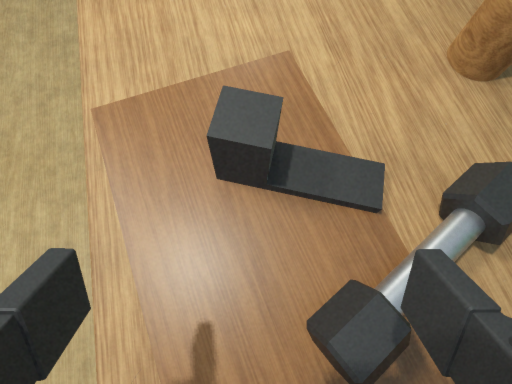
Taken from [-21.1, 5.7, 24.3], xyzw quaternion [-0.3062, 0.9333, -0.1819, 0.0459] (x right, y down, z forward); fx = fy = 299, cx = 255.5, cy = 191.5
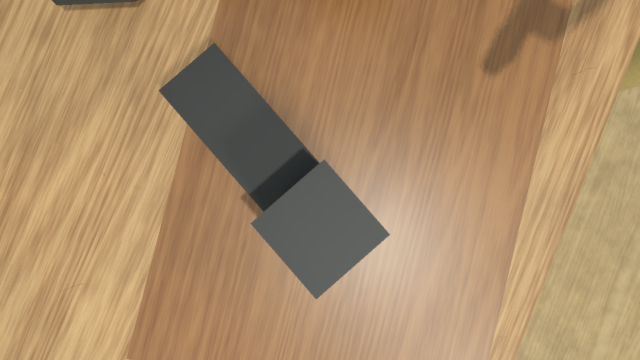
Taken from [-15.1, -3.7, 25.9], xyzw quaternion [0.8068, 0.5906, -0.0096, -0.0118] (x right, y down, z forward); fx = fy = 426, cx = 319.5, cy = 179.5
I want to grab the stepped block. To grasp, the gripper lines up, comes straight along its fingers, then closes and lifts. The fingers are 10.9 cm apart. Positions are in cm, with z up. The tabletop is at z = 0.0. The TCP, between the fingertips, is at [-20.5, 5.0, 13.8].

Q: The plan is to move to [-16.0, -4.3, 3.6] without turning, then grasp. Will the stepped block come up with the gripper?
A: Yes

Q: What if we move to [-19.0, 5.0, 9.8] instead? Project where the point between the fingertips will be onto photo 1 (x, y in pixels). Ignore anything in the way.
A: [222, 268]

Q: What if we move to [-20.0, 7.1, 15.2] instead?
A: [186, 326]

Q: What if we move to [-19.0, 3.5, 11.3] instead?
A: [239, 236]

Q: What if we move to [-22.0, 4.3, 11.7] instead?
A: [287, 294]

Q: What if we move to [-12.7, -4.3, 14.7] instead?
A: [230, 3]

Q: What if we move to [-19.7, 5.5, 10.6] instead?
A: [226, 285]

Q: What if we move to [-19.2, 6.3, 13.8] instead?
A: [191, 290]

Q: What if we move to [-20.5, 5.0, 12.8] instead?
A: [247, 282]
